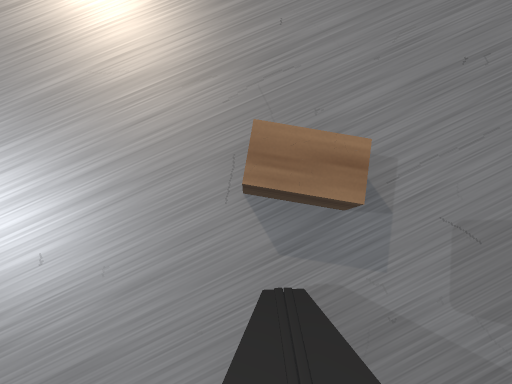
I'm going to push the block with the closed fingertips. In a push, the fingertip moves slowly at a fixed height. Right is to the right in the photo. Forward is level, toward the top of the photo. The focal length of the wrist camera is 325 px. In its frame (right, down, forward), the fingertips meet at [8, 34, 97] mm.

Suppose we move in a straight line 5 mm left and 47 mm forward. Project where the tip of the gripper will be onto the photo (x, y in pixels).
[264, 151]

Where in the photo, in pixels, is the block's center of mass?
[302, 168]

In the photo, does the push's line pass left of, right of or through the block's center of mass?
Left of it

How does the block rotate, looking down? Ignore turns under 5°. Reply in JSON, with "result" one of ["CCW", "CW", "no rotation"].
{"result": "CW"}
